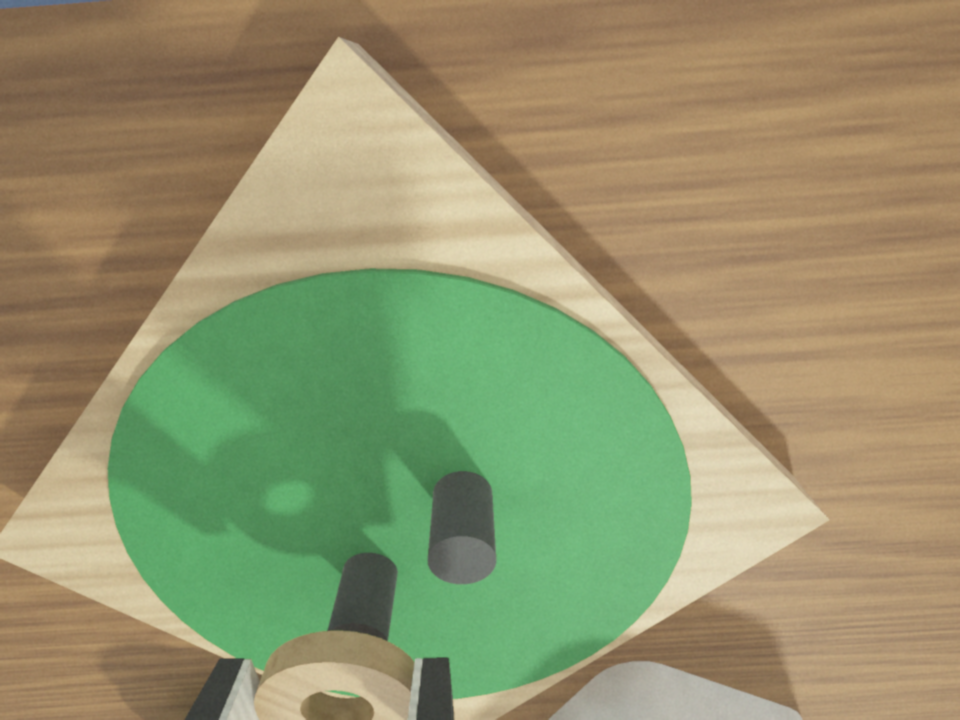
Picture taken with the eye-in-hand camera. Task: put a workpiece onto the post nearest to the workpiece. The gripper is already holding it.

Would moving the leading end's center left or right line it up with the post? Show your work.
Leading end at [344, 678], post at [356, 642]
Gap along the axis ≈ 7.8 mm
Pushed straight on, it lands at [351, 643]
Its miss has a component of 4.6 px left
Scale that way ≈ 4.4 px/mm
Offset = 4.6 / 4.4 = 1.0 mm
Answer: Right

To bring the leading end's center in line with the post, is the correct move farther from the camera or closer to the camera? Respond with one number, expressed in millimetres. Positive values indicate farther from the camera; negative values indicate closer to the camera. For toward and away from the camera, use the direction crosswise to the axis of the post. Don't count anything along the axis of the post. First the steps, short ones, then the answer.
Leading end at [344, 678], post at [356, 642]
Gap along the axis ≈ 7.8 mm
Pushed straight on, it lands at [351, 643]
Its miss has a component of 1.4 px farther from the camera
Scale that way ≈ 2.69 px/mm
Offset = 1.4 / 2.69 = 0.5 mm
Answer: -0.5
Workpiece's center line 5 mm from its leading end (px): [339, 702]
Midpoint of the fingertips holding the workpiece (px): [341, 687]
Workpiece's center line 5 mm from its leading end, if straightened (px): [339, 702]
